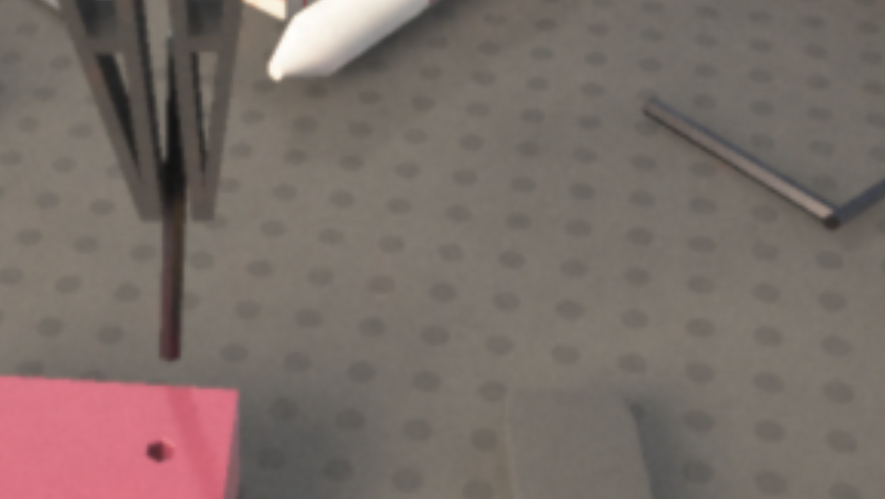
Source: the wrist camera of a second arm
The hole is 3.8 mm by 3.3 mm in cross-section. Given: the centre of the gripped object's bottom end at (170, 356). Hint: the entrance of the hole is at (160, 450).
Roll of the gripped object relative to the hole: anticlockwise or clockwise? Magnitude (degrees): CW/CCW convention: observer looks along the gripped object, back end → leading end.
Unclear from this view: somewhere between 17 degrees clockwise and 21 degrees anticlockwise. A closer look or another angle would help.
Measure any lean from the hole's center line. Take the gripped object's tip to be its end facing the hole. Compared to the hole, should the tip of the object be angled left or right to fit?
Right.
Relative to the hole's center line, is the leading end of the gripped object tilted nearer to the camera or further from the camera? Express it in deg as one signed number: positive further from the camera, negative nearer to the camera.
-11
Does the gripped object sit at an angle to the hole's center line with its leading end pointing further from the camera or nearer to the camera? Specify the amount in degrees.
nearer, 11 degrees
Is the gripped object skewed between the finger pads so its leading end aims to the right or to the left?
left
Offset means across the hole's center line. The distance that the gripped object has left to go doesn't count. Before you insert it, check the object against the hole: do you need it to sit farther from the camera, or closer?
Closer
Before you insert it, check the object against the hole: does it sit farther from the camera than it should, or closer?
Farther
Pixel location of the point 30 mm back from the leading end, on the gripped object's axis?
(177, 138)
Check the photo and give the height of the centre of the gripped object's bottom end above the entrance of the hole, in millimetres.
1.7 mm
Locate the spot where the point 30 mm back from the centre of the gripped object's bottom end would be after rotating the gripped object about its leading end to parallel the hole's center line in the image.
(154, 165)
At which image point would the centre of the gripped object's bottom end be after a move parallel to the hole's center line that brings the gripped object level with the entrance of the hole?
(170, 365)
